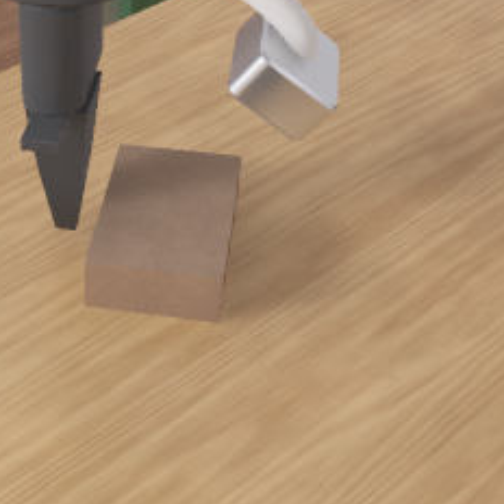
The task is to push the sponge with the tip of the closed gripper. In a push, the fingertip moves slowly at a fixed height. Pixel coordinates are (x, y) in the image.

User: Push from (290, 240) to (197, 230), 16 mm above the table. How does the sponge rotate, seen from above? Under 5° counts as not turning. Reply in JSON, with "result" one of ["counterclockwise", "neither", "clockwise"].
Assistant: {"result": "neither"}
